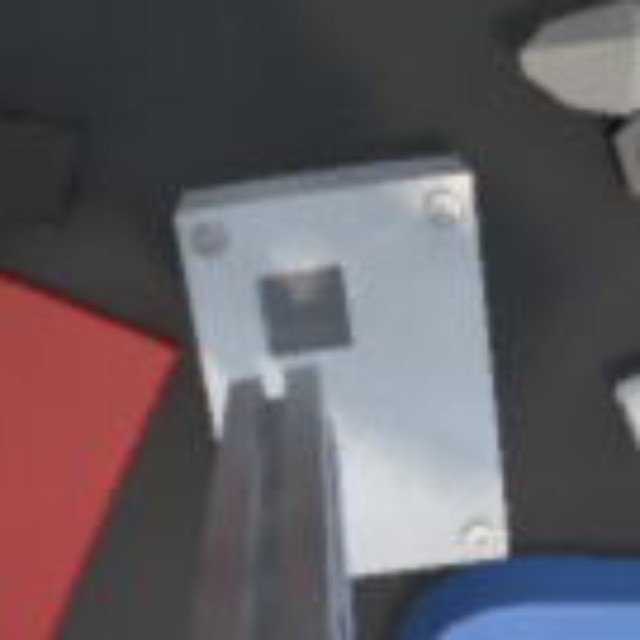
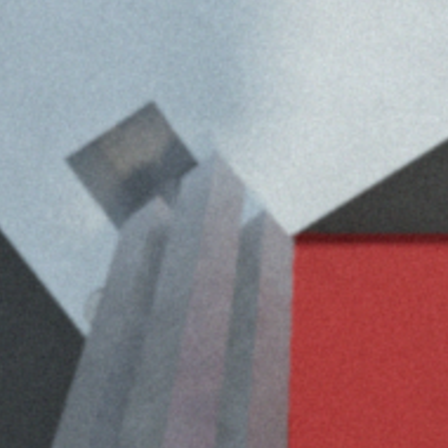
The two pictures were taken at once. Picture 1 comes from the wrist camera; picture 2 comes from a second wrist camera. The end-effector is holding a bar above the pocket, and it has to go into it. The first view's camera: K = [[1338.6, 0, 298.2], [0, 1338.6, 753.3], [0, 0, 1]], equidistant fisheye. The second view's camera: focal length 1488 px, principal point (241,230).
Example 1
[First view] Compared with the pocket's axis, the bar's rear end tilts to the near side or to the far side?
Near side

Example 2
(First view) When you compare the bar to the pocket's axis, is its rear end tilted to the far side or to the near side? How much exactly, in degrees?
2 deg to the near side

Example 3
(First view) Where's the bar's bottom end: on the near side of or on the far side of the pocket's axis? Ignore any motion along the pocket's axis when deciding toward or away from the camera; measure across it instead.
Far side

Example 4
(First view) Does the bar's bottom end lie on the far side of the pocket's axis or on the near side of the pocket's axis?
Far side

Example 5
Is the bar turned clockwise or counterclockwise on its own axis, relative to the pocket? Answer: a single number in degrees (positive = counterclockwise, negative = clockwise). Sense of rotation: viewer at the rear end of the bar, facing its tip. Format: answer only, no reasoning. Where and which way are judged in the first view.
+5
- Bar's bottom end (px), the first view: (284,415)
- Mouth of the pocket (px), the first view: (304,312)
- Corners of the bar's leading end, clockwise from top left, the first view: (228,383), (318,362), (338,446), (250,466)
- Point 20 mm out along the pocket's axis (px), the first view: (305,344)
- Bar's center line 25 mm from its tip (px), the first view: (282,468)
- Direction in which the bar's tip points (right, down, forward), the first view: [0.00, -0.55, 0.84]
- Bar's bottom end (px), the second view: (208,230)
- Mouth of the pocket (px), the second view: (139,173)
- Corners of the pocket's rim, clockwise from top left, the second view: (63,159), (152,99), (216,187), (127,244)
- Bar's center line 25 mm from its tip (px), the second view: (194,315)
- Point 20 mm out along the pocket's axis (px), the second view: (127,223)
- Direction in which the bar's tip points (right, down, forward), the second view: [0.04, -0.37, 0.93]
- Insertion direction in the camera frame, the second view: [0.02, -0.36, 0.93]
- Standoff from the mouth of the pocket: 25.9 mm
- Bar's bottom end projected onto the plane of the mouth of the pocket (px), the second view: (216,164)
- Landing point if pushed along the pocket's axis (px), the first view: (285,366)
